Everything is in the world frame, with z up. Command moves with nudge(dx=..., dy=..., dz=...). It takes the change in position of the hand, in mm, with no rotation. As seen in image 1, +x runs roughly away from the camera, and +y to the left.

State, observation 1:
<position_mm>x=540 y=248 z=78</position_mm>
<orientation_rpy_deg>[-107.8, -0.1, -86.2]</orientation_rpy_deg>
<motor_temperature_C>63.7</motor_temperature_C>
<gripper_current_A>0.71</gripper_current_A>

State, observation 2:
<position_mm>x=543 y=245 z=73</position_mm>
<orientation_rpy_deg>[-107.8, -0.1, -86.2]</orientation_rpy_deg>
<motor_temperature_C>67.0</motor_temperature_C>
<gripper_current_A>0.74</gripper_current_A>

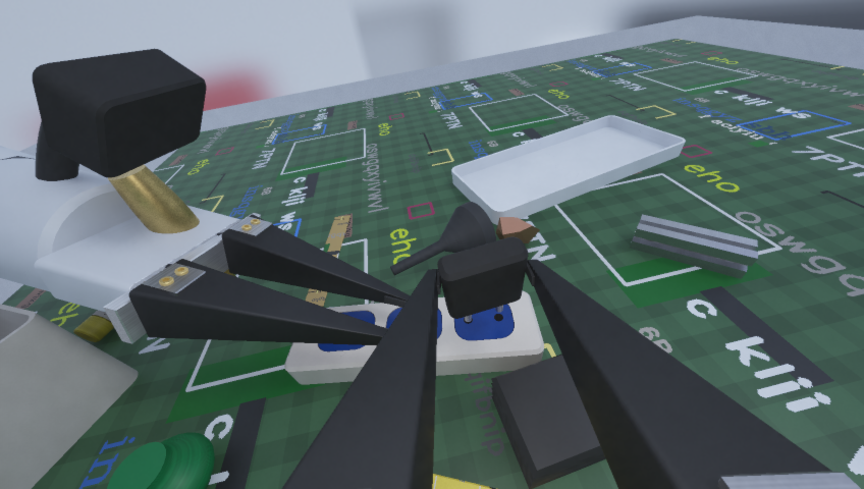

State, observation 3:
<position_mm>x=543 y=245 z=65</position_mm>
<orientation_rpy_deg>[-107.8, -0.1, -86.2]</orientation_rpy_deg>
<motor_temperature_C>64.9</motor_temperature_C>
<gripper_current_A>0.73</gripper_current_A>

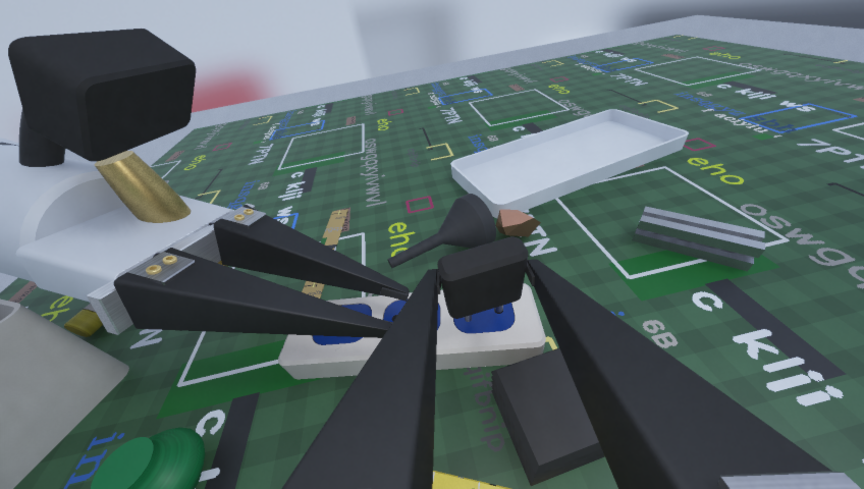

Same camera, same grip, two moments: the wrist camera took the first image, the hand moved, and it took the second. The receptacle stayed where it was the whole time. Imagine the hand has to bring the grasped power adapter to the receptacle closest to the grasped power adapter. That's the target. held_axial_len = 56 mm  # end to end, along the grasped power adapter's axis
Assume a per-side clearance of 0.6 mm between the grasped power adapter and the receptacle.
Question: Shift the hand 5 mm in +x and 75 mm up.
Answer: nudge(dx=5, dy=0, dz=75)
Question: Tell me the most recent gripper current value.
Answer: 0.73 A
